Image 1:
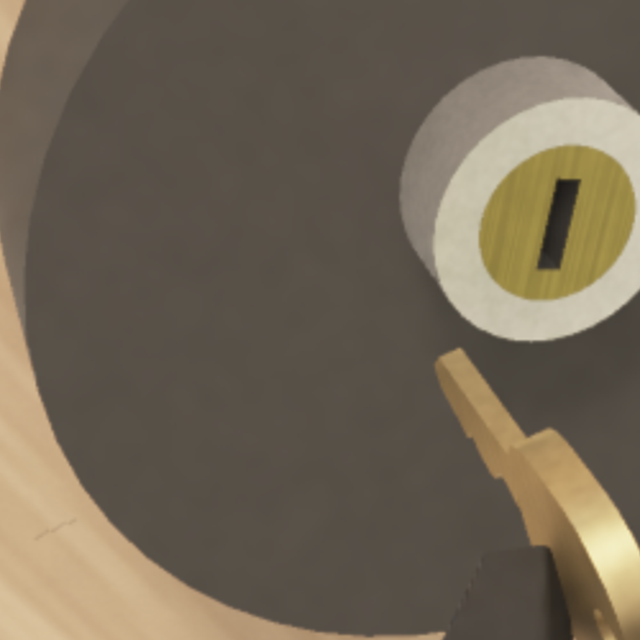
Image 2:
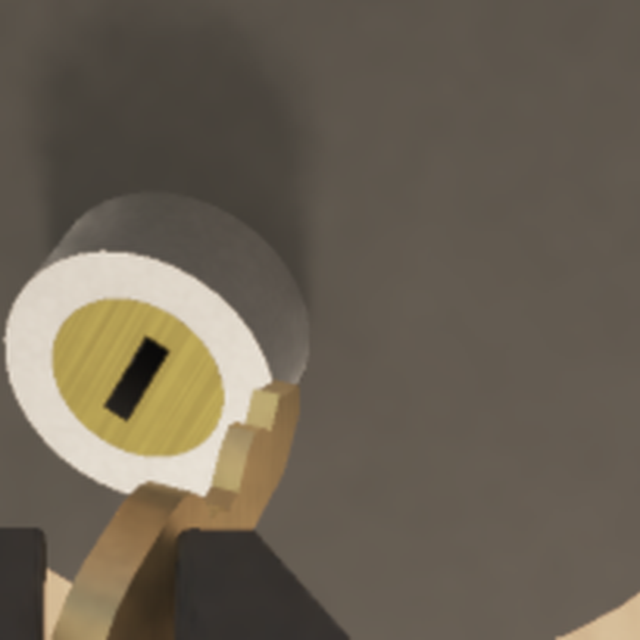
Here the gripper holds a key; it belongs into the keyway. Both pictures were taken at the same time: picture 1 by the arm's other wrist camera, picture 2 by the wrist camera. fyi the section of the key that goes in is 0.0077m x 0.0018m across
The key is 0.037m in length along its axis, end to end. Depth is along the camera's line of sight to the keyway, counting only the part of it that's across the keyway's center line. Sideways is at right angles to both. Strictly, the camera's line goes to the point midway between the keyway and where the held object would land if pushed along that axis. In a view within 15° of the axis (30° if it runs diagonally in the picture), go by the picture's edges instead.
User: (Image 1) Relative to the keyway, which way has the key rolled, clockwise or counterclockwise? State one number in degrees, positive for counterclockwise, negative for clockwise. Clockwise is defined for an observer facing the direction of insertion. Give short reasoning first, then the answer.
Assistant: Across its tip, its midline runs from (437, 376) to (458, 367)
Matched to the keyway, that would run from (437, 372) to (458, 371)
So it's rolled about 26° counterclockwise
=> 26

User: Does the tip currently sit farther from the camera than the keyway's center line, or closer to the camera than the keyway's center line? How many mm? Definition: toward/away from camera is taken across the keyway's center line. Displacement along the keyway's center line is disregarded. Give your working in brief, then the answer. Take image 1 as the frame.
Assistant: Image 1: tip at (448, 371), keyway at (558, 225)
Image 2: tip at (286, 396), keyway at (136, 378)
Let g be the gap along the axis, d the offset away from image 1's camera, and s the offset to the right in image 1
s ≈ -14.0 mm
In image 1 it looks 2.8 mm out along the axis: 0.57 g + 0.82 d + 0.08 s = 2.8
In image 2 it looks -4.6 mm out along the axis: 0.66 g - 0.54 d + 0.53 s = -4.6
Solving: g = 5.2 mm, d = 1.2 mm
=> 1.2 mm farther

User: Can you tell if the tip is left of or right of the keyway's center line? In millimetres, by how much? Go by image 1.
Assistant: 14.0 mm left

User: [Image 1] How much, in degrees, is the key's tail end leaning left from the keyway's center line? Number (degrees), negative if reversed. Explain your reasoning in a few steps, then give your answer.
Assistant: Tip at (448, 371)
30 mm back along its center line: (606, 597)
If it were straight, that would be at (594, 598)
The difference has a component of 10.3 px right
At about 15.11 px/mm, that's 10.3 / 15.11 = 0.7 mm
Its tail end leans asin(0.7 / 30) = 1° that way, so its tip points left
=> -1

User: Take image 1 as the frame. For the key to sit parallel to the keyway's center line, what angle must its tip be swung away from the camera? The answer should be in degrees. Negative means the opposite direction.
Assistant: 1

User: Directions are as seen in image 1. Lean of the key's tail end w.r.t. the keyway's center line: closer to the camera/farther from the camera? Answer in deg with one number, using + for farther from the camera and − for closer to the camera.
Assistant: 1
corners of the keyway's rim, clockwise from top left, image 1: (556, 178), (581, 178), (559, 270), (535, 270)
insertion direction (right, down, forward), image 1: [-0.31, -0.59, 0.75]
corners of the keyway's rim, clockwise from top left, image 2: (146, 333), (171, 350), (127, 422), (103, 406)
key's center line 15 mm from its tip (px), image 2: (208, 532)
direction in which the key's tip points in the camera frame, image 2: [0.36, -0.33, 0.87]
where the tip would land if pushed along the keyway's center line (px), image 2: (308, 353)
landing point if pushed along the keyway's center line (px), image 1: (427, 339)

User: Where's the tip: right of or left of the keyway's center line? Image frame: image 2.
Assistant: right
